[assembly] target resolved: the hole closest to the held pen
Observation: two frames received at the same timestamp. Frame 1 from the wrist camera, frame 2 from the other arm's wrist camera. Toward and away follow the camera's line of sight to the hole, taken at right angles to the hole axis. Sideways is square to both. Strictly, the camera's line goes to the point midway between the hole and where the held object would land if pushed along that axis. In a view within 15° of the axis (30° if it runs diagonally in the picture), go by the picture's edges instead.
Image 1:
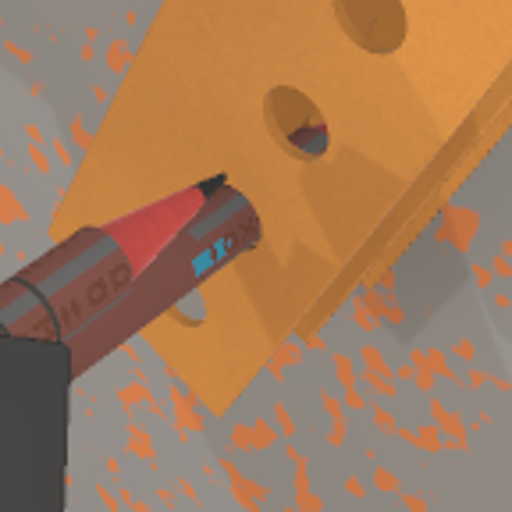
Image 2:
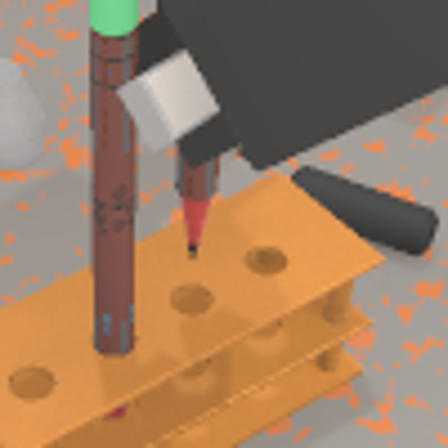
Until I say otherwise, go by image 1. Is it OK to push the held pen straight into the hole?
Yes. It's lined up and straight, so slide it straight in.
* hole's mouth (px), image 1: (295, 123)
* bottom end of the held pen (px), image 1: (224, 175)
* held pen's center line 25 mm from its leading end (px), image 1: (41, 306)
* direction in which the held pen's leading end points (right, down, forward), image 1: [0.67, -0.45, 0.59]
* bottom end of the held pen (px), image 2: (192, 257)
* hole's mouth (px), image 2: (191, 299)
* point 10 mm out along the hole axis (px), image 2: (194, 260)
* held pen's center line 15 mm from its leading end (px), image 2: (196, 195)
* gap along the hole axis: 10.9 mm
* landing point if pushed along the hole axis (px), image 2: (190, 300)
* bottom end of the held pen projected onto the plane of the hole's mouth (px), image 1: (293, 125)
